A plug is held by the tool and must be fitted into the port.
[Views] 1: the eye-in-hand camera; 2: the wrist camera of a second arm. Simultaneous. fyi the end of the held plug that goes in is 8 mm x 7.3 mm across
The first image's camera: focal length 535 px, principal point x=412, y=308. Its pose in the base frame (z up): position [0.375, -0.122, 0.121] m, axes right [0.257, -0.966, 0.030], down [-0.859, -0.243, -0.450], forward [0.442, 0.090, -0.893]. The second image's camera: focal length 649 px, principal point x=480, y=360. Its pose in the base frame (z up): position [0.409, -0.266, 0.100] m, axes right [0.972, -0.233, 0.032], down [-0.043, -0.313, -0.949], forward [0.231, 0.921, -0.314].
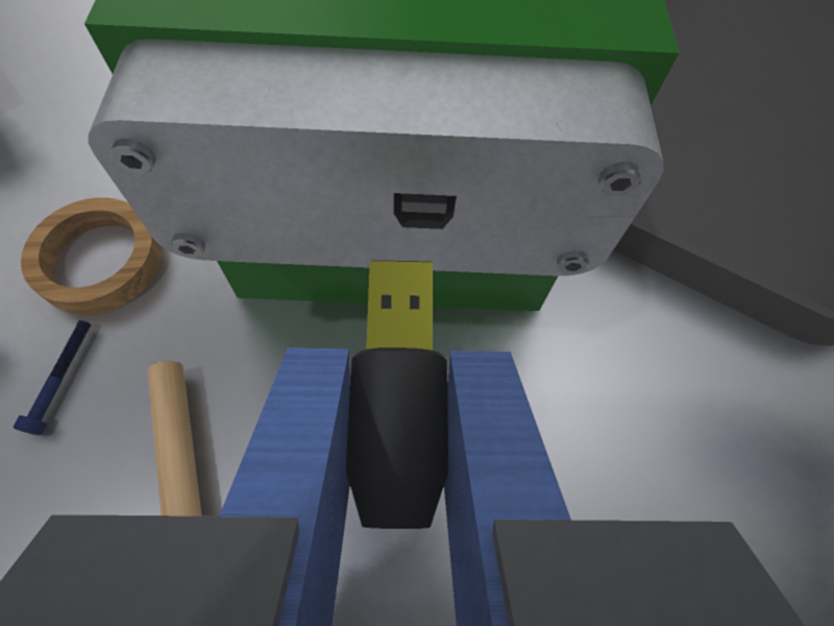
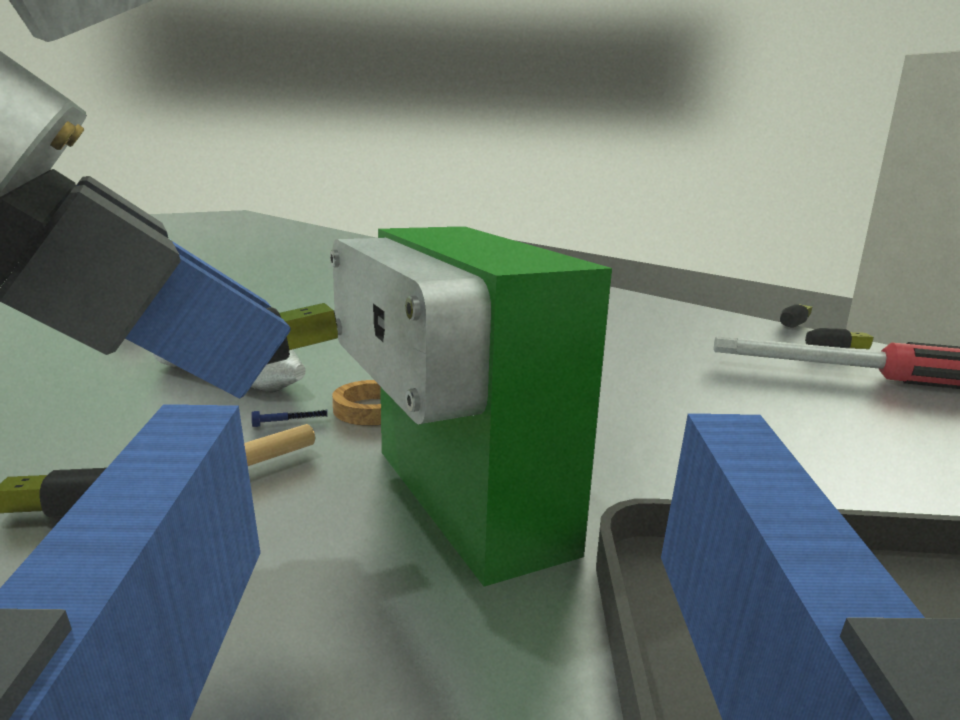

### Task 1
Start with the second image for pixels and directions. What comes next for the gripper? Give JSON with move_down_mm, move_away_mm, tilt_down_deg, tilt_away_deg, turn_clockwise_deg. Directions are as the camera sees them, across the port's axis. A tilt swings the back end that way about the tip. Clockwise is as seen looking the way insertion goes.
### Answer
{"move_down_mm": 1.6, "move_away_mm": -2.5, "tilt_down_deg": -8, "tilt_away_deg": -1, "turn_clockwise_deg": 0}
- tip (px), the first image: x=401, y=271
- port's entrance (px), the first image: x=423, y=212
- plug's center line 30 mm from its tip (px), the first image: x=396, y=510
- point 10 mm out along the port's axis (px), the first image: x=422, y=271
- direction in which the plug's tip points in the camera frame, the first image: [0.01, -0.95, 0.32]
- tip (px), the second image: x=332, y=320
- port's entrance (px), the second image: x=378, y=323
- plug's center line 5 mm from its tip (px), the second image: x=311, y=325
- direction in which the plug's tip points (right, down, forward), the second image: [0.88, -0.25, 0.41]
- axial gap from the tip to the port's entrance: 10.5 mm
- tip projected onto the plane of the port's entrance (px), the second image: x=375, y=317
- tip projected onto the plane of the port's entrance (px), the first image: x=404, y=207

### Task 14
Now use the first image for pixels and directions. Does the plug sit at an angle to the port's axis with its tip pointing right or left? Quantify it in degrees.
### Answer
left, 1.4°

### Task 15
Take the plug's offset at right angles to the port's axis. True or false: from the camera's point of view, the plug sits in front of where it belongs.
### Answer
True

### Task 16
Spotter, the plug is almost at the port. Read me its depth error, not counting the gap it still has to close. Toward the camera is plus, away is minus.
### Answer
+0.9 mm

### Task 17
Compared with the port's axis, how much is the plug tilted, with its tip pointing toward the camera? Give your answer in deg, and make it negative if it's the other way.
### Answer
8.1
